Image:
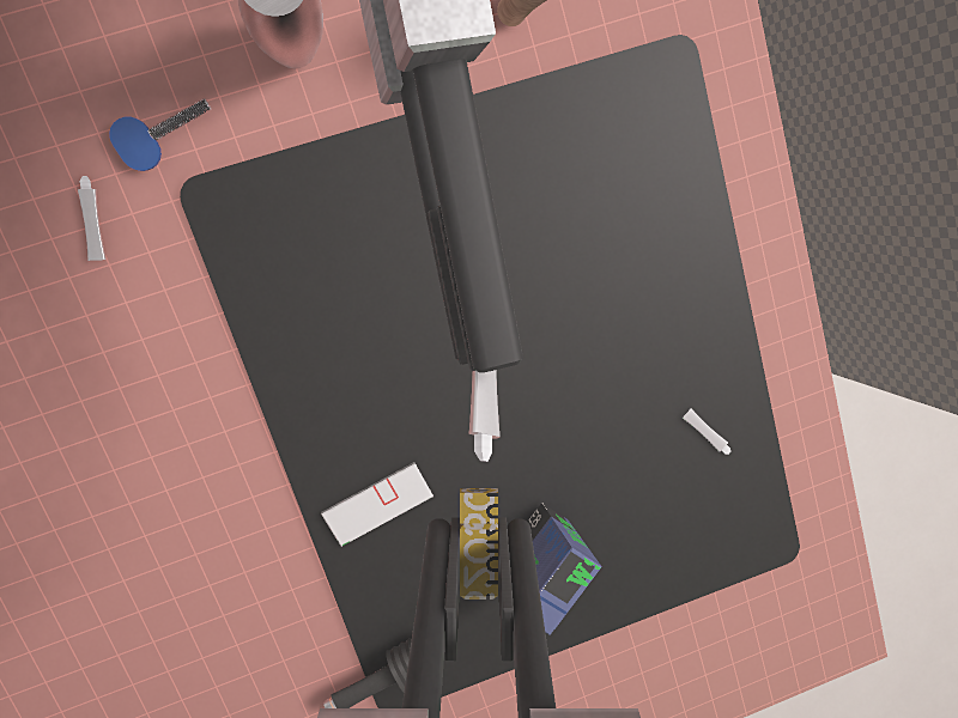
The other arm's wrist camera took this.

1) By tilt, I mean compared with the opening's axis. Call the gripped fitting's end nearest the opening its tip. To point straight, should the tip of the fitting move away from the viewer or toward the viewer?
away
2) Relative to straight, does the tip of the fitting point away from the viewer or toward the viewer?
toward
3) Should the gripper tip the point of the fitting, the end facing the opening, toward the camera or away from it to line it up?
Away from it
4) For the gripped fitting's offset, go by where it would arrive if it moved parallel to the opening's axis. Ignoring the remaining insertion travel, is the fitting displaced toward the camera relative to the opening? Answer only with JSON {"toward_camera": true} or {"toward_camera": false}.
{"toward_camera": true}
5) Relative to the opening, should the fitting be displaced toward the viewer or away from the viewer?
Away from the viewer
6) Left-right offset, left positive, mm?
-1.3 mm
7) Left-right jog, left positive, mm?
1.3 mm
